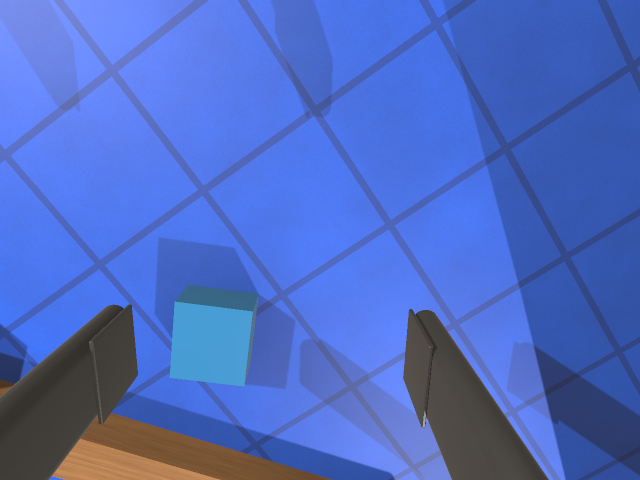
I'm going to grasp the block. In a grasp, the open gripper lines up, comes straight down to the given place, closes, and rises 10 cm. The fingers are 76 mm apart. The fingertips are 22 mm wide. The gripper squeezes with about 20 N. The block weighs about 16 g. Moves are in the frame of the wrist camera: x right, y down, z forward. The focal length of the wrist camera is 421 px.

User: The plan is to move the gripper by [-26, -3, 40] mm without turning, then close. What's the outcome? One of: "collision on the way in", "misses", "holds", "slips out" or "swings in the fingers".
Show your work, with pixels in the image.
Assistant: Open fingertips: [111, 307] and [315, 311]
Their height above the table: 21 mm
Way in: clear.
Between the pads: nothing. They close 3 mm short of it.
Answer: misses

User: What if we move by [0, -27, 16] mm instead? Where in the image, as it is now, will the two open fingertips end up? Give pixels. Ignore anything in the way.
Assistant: [157, 243] and [395, 248]

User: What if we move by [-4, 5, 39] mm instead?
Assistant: [169, 329] and [373, 332]

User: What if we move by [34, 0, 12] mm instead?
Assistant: [264, 330] and [507, 334]

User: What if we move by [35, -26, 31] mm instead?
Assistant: [274, 246] and [486, 251]
